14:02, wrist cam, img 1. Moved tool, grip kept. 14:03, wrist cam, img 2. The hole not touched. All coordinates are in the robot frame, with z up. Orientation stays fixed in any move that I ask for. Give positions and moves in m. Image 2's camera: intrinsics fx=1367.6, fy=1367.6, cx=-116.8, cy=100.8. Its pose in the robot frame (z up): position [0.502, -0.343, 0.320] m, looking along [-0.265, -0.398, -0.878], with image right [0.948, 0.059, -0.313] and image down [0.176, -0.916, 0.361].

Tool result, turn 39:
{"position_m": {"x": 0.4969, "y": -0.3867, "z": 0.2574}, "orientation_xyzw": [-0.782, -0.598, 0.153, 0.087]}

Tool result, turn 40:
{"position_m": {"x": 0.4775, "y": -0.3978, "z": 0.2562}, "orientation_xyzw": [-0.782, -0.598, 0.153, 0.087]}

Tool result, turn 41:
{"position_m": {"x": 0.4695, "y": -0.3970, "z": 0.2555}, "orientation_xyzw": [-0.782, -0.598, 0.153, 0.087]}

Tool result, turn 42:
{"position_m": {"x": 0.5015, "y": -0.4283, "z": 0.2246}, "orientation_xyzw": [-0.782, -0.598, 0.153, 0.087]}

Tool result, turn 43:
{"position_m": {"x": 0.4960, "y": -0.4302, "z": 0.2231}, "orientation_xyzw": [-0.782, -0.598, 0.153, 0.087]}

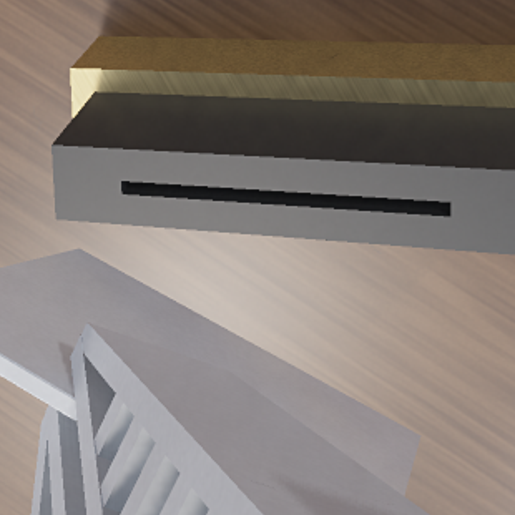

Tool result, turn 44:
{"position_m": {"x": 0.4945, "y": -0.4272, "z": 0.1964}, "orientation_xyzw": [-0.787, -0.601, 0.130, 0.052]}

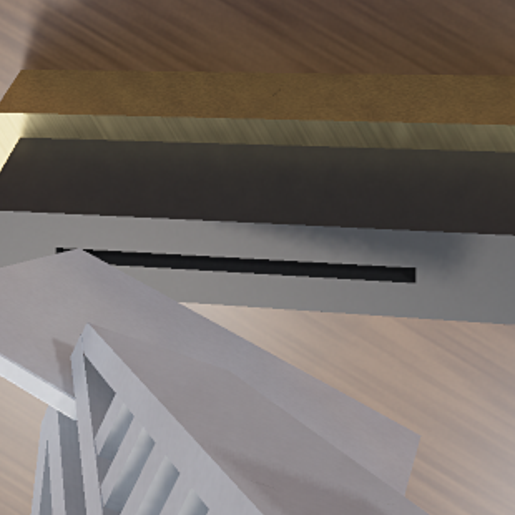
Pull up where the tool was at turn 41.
{"x": 0.4695, "y": -0.3970, "z": 0.2555}
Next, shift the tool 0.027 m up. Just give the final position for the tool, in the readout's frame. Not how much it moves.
{"x": 0.4945, "y": -0.4272, "z": 0.2234}
